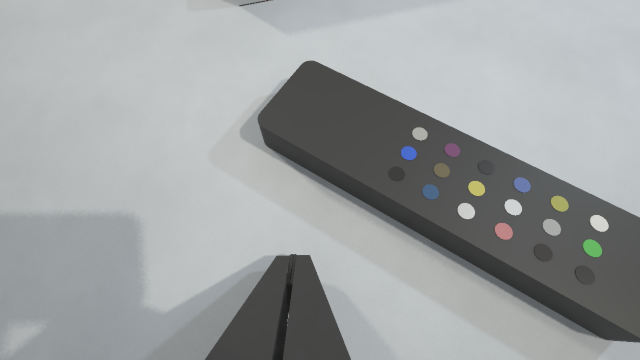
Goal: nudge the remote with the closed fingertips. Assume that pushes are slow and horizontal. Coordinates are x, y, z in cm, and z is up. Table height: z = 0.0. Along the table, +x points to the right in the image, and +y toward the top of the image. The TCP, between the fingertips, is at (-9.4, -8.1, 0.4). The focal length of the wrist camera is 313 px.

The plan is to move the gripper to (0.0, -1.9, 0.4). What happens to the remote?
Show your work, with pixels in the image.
The push goes from (294, 266) to (481, 142).
In the image, it goes mostly right.
The center of mass is at (442, 183). Projected to the push's height, it's at (438, 187).
The push's line passes above the center of mass.
Pushing right, above the center of mass, turns it clockwise.
Answer: It slides, and turns clockwise by about 25° (seen from above).

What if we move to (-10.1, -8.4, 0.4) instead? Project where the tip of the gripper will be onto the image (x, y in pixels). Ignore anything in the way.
(276, 273)
